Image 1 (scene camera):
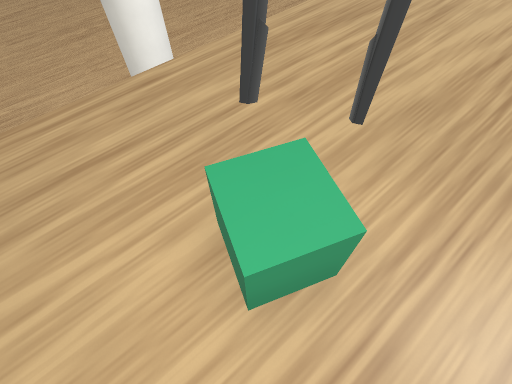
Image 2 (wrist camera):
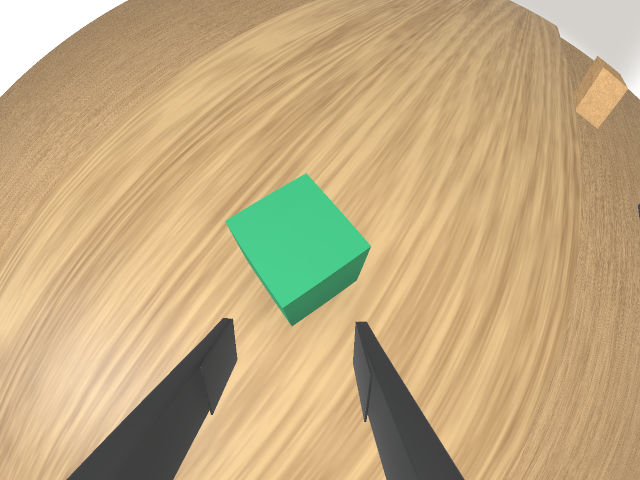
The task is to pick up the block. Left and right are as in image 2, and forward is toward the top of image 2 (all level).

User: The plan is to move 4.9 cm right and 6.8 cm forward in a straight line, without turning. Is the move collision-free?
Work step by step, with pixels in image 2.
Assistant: Path of the gripper's tip: [293, 342] to [388, 211]
Height above the table: 5.9 cm to 5.9 cm
After 3.1 cm, a finger hits the block at [275, 297].
Answer: No.
